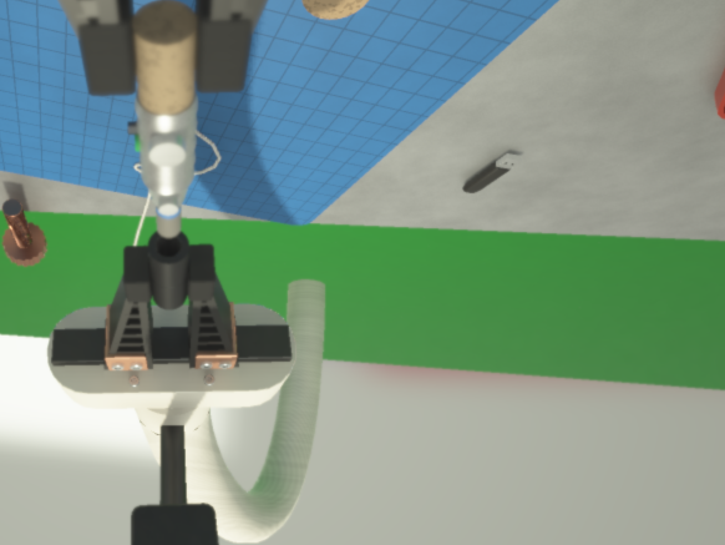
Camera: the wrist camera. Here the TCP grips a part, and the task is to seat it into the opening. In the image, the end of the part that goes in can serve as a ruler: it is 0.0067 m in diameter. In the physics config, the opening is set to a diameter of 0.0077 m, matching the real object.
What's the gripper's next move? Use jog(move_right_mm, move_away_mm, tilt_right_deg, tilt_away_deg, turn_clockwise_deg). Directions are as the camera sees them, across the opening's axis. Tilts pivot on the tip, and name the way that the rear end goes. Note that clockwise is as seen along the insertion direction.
jog(-0.2, 0.3, 0, 0, 0)

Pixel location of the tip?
[168, 227]

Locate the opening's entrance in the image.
[168, 245]

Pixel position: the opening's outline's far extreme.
[168, 234]

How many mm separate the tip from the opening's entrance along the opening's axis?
10 mm

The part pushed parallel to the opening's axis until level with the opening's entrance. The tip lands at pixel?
[169, 246]

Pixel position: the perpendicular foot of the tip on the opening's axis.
[168, 226]

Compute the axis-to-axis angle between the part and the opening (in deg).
0.0 degrees
